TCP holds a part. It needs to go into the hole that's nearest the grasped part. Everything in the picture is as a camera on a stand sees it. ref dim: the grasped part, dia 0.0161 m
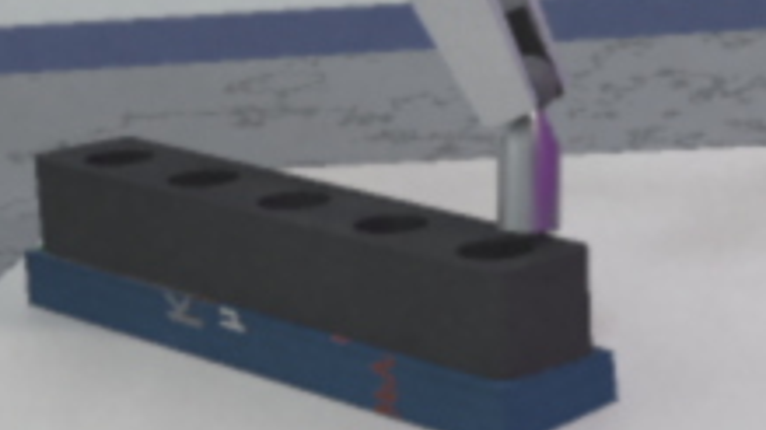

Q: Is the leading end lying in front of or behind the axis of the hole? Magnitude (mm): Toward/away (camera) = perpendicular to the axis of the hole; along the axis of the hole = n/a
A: Unclear from this view: probably between 3.0 mm in front and 12.0 mm behind. A closer look or another angle would help.
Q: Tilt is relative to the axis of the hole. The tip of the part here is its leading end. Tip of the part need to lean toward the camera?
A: No
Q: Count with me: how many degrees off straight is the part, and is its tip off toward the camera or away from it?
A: 8 degrees, toward the camera.
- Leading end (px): [528, 230]
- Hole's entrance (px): [495, 249]
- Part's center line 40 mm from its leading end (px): [529, 75]
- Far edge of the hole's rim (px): [495, 239]
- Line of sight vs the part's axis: 83°
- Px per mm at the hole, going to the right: 4.0
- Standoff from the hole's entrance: 3.2 mm
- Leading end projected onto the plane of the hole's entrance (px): [529, 242]
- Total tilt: 9°
